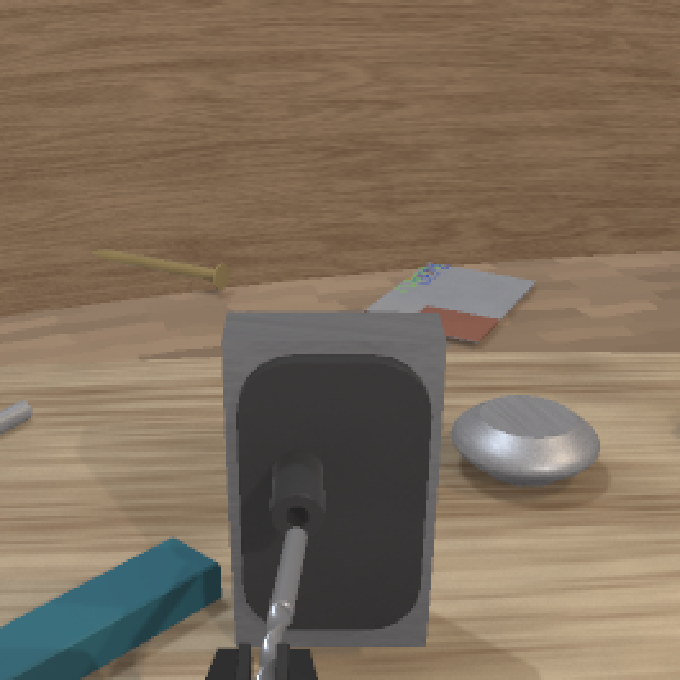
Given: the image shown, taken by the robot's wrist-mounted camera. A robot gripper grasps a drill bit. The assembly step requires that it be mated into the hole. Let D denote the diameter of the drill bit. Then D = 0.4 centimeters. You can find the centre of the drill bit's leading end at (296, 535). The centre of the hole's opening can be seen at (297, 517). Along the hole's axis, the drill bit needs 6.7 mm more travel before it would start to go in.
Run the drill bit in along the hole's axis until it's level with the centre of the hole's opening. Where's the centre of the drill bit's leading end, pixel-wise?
(297, 516)
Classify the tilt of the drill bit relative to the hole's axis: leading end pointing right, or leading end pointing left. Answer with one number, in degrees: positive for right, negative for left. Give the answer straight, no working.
5
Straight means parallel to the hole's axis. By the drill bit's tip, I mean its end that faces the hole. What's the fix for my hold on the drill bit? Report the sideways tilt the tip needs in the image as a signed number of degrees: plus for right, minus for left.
-5°
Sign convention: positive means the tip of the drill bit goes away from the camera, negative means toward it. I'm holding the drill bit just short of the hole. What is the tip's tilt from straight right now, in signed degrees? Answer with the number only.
5
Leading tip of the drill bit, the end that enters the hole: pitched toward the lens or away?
Away
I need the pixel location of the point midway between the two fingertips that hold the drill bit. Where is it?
(265, 676)
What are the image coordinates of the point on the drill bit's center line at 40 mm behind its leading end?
(272, 655)
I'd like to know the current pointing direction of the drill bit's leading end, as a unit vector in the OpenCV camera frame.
[0.08, -0.44, 0.89]
